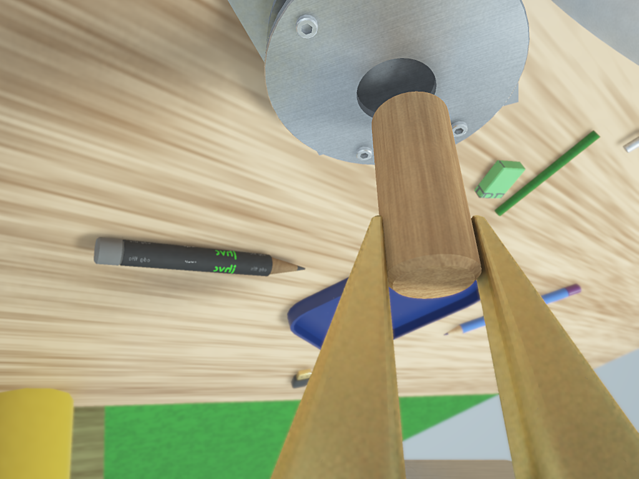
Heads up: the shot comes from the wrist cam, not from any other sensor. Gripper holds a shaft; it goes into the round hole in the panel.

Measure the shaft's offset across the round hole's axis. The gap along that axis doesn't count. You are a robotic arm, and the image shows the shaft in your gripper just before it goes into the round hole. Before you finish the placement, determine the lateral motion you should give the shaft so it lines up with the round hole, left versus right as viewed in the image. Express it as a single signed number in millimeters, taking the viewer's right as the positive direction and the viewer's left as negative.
-3 mm

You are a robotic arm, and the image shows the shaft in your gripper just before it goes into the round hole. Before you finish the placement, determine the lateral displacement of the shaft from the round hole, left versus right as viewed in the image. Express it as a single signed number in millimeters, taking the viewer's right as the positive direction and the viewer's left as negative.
+3 mm

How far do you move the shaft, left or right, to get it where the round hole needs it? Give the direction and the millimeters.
3 mm left

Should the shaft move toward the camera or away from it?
toward

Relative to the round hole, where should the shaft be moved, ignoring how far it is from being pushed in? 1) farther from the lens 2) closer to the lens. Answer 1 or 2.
2
